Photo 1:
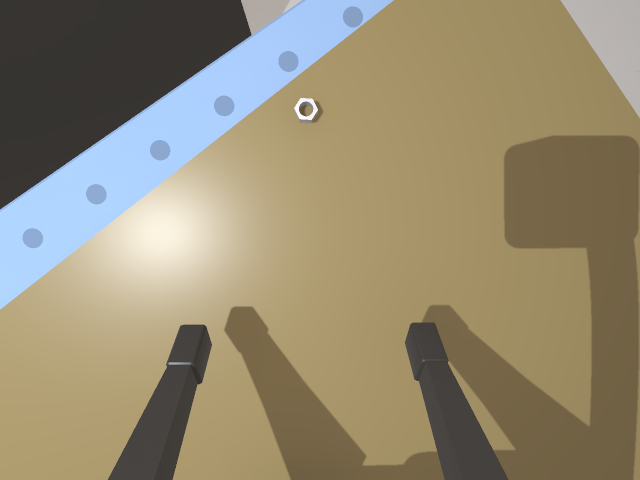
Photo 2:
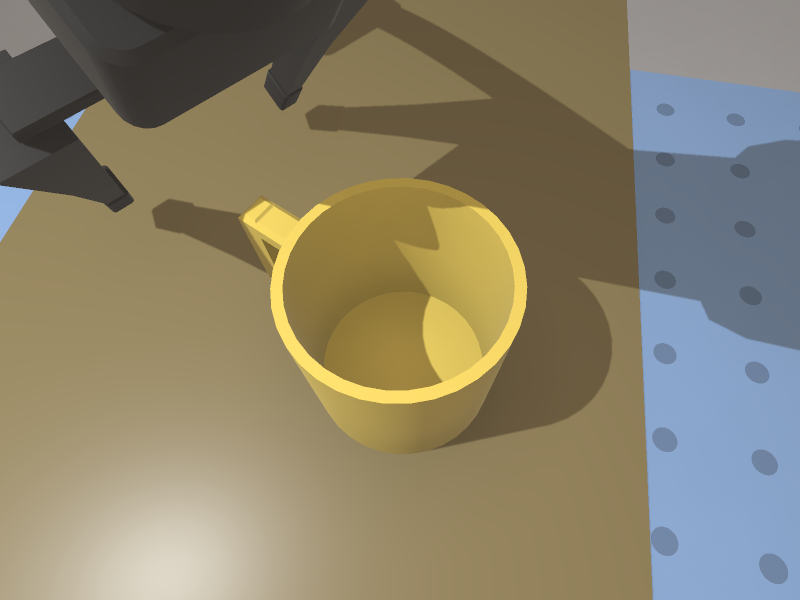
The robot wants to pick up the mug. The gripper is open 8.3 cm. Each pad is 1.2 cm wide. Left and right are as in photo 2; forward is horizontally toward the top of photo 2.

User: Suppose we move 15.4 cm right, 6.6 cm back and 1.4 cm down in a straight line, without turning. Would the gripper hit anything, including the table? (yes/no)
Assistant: yes
